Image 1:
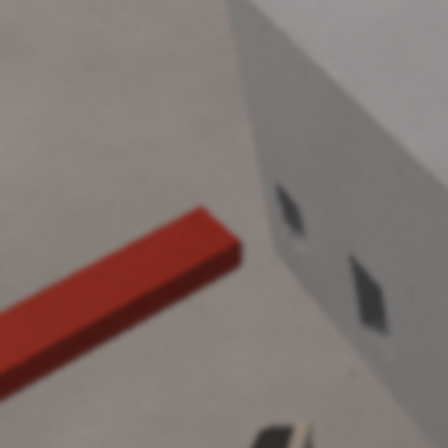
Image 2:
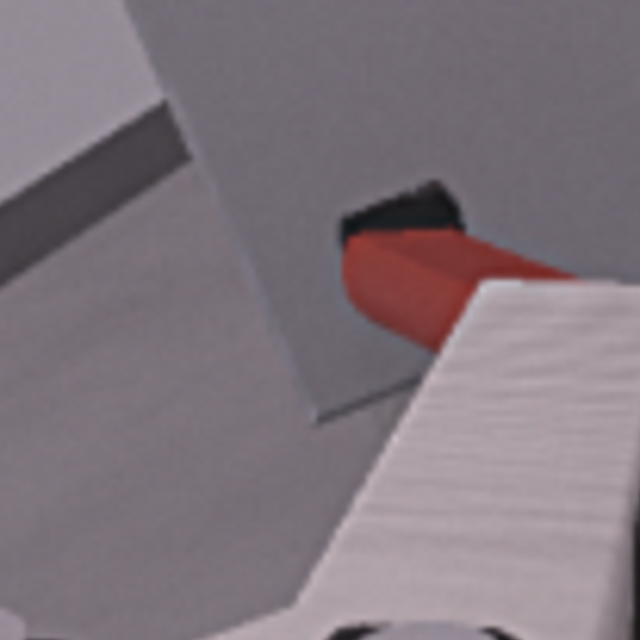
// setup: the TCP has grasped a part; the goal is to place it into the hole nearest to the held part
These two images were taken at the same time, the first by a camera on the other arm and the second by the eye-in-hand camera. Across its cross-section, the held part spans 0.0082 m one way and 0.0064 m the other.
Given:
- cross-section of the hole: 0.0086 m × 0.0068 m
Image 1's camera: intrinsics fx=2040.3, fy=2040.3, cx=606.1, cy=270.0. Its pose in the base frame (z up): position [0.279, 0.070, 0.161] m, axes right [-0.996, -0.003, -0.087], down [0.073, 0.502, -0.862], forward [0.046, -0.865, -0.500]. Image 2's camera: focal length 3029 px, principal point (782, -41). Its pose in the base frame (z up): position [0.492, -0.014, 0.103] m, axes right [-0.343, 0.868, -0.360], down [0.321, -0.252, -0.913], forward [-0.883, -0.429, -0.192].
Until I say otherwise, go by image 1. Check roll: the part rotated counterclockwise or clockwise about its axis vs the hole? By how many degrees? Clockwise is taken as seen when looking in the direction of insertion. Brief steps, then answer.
Across its tip, its midline runs from (197, 215) to (245, 257)
Matched to the hole, that would run from (199, 226) to (244, 246)
So it's rolled about 23° clockwise
=> 23° clockwise

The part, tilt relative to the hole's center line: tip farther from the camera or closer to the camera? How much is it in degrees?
18° farther

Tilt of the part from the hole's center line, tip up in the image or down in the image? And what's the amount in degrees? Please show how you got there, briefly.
Tip at (221, 236)
20 mm back along its center line: (71, 318)
If it were straight, that would be at (43, 290)
The difference has a component of 33.9 px down in the image
At about 9.49 px/mm, that's 33.9 / 9.49 = 3.6 mm
Its tail end leans asin(3.6 / 20) = 10° that way, so its tip points up in the image
=> 10° up
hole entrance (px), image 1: (290, 214)
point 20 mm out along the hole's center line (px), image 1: (116, 267)
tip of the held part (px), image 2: (400, 266)
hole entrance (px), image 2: (402, 233)
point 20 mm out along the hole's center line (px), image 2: (394, 315)
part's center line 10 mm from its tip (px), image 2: (448, 287)
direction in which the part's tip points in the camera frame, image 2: [-0.42, -0.04, 0.91]
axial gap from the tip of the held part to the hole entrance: 8.1 mm
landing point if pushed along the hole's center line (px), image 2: (403, 234)
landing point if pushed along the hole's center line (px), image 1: (290, 215)
